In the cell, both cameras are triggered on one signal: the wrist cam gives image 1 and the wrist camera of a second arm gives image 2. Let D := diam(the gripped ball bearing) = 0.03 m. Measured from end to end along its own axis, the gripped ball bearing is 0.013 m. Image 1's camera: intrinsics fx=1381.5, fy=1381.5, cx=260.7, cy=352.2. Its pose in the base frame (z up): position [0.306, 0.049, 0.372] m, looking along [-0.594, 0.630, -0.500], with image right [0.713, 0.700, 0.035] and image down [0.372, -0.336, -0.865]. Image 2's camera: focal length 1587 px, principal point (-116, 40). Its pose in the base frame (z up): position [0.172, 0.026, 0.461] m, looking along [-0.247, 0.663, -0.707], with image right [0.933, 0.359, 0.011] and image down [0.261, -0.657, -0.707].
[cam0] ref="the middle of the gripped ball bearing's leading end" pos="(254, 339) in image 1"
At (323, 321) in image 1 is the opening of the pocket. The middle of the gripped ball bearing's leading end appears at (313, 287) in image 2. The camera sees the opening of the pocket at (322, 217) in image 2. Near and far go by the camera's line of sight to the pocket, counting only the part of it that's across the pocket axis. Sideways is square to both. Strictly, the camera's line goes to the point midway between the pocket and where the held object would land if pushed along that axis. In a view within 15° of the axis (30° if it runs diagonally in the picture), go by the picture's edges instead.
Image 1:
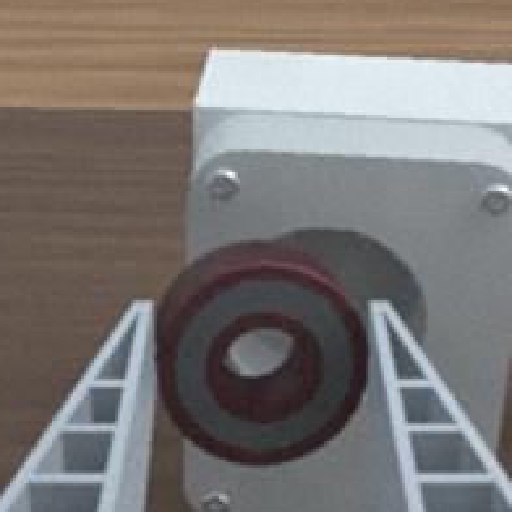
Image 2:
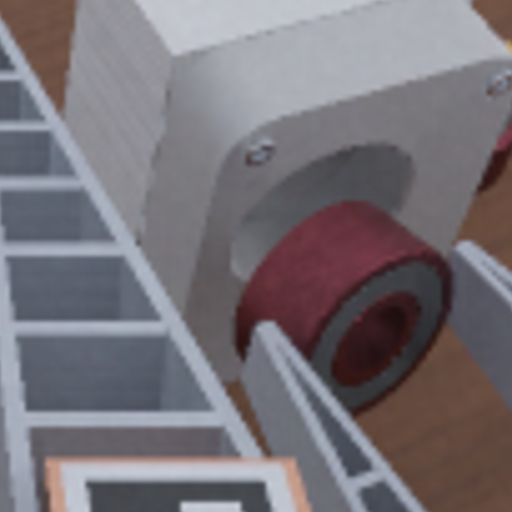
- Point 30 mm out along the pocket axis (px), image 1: (318, 424)
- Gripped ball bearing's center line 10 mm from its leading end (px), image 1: (262, 361)
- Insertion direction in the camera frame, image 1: [0.06, -0.50, 0.87]
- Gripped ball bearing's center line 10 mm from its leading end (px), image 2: (362, 328)
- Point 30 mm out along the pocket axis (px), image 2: (433, 373)
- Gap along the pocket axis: 1.30 cm
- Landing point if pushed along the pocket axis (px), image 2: (268, 220)
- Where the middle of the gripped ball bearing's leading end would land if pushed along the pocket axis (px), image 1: (259, 298)

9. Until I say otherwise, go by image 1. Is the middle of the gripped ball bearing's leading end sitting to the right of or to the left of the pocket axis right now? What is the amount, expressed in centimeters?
1.03 cm left

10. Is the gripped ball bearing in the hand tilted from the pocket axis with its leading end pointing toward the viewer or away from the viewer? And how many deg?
12 degrees away

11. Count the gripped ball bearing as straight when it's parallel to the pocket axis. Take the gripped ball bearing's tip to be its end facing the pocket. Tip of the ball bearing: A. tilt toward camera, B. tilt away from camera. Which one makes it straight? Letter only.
A

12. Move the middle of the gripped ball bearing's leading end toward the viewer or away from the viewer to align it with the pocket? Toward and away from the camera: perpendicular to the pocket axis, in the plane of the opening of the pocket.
Away

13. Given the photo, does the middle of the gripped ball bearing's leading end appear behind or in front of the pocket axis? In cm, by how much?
0.30 cm in front

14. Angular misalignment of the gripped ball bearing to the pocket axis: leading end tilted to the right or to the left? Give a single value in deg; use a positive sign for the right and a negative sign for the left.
-10

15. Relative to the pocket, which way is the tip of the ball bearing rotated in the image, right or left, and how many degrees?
Left, 10 degrees

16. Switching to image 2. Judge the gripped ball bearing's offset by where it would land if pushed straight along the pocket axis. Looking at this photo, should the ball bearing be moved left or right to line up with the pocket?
It should be moved right.
